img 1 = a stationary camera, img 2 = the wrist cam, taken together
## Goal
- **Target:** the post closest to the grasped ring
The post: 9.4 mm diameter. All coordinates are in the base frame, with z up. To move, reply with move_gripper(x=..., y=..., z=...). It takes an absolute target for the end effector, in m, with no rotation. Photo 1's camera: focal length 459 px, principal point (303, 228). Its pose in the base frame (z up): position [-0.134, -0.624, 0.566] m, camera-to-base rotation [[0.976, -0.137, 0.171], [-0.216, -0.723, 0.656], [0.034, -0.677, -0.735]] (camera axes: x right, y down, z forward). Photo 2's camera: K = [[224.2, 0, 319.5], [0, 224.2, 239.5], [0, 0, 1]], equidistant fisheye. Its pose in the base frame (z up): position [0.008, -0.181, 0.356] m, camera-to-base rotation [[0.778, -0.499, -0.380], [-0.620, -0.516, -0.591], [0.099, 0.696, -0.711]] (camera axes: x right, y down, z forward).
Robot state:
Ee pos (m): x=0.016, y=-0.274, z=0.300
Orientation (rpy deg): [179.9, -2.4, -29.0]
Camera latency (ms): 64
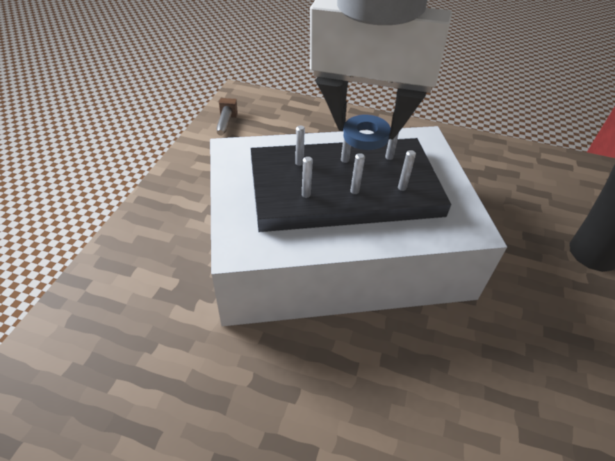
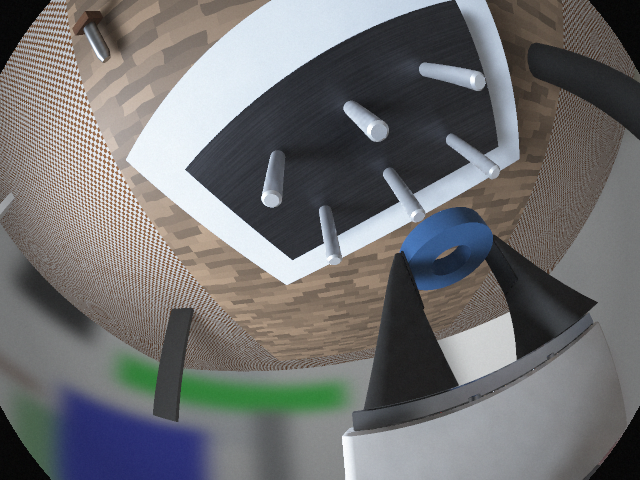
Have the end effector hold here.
move_gripper(x=0.016, y=-0.274, z=0.300)
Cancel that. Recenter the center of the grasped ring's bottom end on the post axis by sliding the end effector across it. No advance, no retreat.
move_gripper(x=0.013, y=-0.274, z=0.300)
